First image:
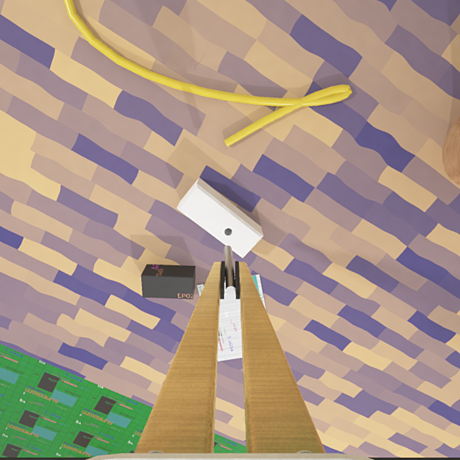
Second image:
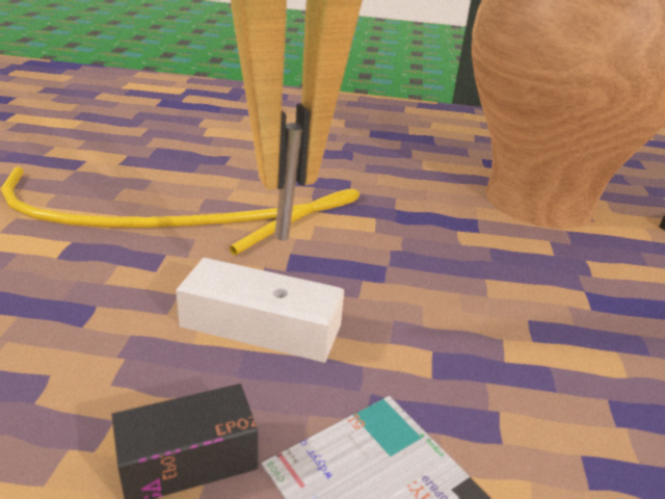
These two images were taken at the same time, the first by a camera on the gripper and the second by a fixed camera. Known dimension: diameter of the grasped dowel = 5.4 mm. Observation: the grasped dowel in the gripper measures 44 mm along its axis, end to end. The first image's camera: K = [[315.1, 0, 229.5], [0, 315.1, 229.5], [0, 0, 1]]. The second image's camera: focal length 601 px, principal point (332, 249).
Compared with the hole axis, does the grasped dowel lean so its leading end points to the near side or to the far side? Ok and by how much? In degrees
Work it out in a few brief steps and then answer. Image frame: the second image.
If it were straight, the grasped dowel would be seen about 58° from end-on
It's seen about 54° from end-on
Its back end leans 58 - 54 = 4° to the near side, so its leading end points to the far side
So: Far side, 4°

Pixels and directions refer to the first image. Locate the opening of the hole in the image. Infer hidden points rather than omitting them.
(228, 232)

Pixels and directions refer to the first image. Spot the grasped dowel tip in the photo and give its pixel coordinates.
(227, 248)

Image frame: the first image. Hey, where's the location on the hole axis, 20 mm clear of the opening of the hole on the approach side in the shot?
(228, 243)

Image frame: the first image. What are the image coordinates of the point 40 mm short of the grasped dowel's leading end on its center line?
(230, 286)

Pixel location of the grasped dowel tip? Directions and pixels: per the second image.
(281, 236)

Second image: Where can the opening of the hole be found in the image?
(280, 293)

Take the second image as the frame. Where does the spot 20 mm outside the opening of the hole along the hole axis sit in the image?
(281, 250)

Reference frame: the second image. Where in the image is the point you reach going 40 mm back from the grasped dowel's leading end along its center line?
(293, 137)

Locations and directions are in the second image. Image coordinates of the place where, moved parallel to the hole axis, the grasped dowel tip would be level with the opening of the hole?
(280, 294)

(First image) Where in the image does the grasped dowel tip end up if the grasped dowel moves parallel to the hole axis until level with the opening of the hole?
(227, 233)

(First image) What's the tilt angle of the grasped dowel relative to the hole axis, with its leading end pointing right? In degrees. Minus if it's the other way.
-3

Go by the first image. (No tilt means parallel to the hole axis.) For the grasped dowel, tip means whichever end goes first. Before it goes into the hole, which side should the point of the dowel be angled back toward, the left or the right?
It should be angled back toward the right.
